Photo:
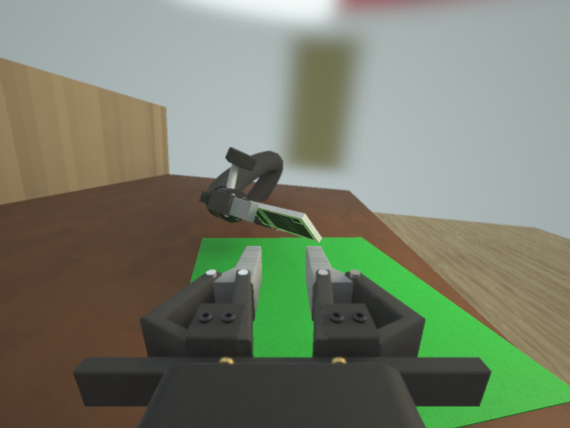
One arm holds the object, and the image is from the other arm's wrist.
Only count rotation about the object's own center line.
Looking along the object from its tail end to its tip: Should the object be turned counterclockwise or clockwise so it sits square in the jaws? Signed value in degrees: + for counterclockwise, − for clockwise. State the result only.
-27
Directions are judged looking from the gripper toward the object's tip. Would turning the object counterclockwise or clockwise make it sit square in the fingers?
clockwise
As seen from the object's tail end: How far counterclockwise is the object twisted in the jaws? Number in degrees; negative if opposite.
27
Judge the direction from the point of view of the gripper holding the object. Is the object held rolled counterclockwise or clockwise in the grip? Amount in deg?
counterclockwise, 27°
